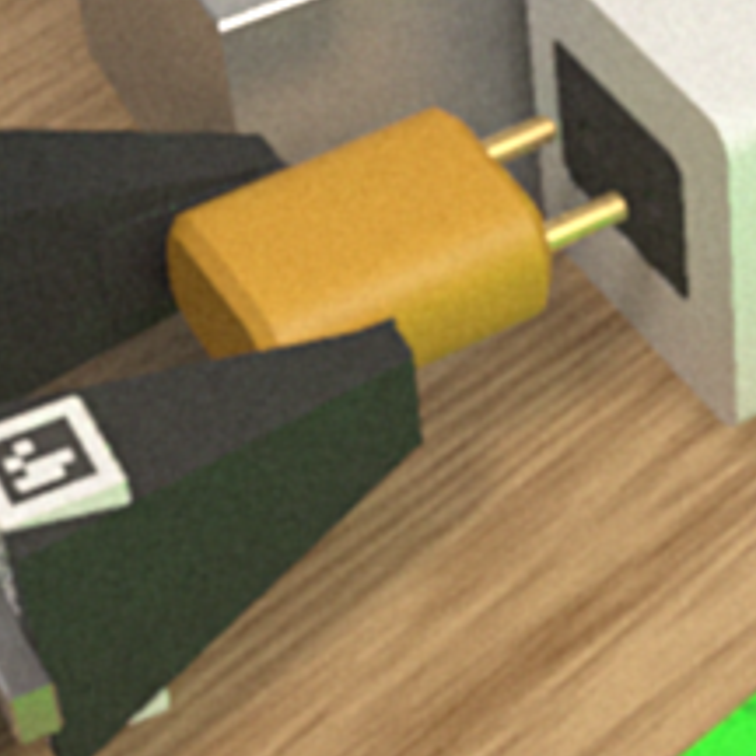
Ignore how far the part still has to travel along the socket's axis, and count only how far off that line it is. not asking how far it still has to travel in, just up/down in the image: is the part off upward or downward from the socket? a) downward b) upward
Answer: b

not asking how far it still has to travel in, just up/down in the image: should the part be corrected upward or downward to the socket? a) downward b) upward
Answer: a

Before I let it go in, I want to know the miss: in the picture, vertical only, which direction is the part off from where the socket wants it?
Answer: Up

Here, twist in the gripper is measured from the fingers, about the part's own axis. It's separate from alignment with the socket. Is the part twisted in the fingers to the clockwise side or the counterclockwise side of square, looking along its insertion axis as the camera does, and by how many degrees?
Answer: the clockwise side, 4.1 degrees

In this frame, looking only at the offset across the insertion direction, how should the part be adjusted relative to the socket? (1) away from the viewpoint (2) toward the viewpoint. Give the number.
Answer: 1

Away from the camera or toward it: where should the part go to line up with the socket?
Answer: Away from it

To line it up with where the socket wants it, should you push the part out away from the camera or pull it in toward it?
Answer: Push out

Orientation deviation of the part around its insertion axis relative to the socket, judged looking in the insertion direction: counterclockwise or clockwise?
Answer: clockwise

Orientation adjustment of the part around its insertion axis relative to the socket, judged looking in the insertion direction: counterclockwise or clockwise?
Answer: counterclockwise
